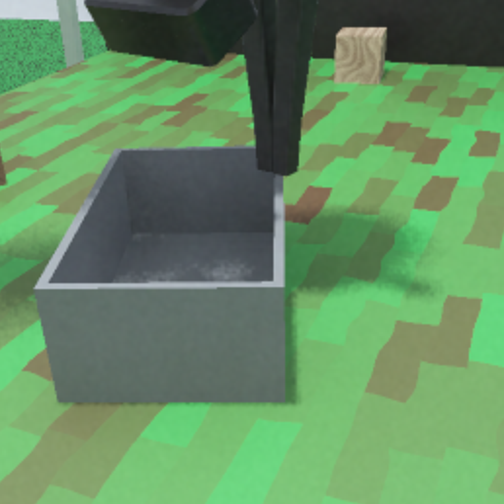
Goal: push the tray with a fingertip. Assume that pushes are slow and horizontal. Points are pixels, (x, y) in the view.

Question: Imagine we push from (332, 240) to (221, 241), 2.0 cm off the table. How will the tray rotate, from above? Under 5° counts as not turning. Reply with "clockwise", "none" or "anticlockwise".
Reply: anticlockwise
